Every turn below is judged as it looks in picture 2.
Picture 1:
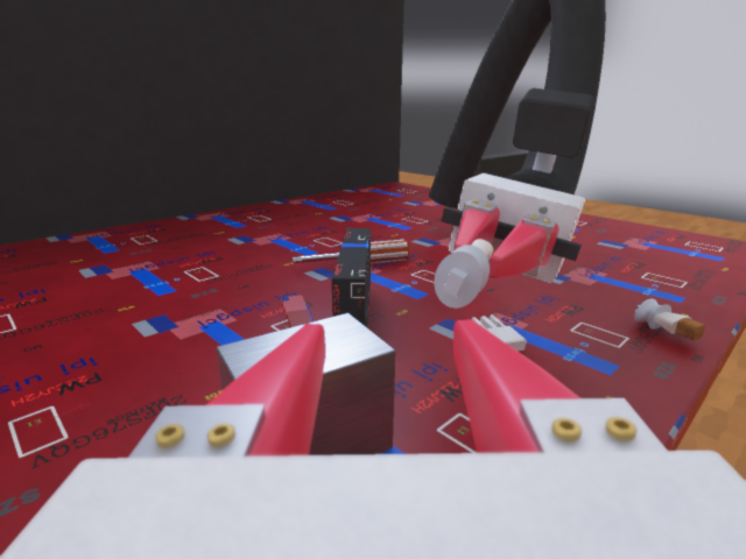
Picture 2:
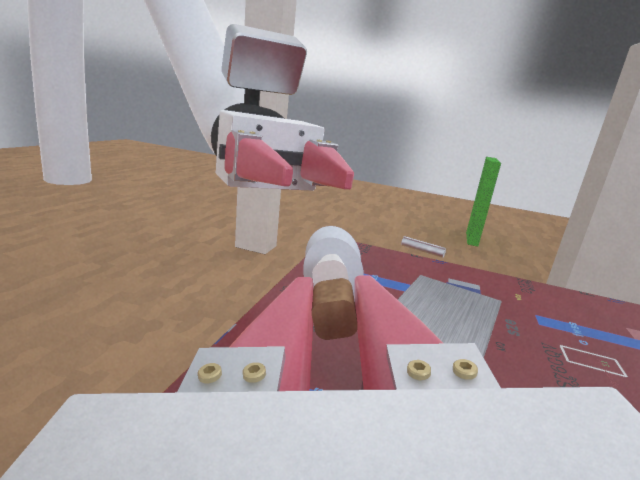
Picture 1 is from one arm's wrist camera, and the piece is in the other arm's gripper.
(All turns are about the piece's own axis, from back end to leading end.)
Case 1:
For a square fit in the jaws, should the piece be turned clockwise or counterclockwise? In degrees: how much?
clockwise, 8°
